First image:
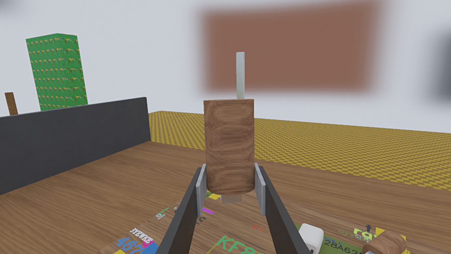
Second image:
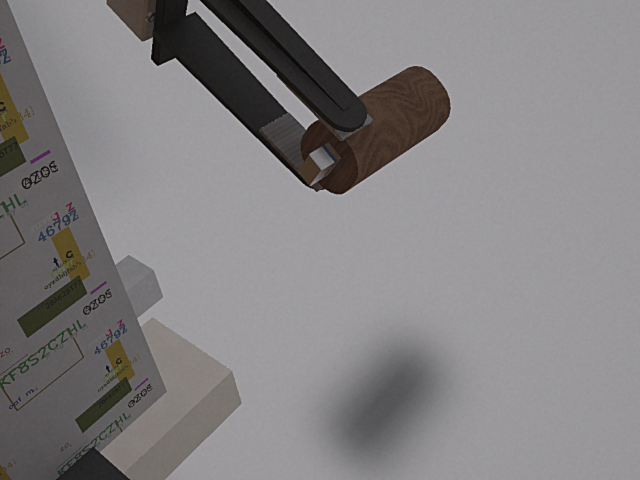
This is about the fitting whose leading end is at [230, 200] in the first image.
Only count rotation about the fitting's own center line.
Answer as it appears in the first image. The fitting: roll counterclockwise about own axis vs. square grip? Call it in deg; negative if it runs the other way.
+8
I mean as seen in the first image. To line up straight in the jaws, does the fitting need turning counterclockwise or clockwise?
Clockwise
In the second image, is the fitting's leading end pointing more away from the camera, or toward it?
Toward
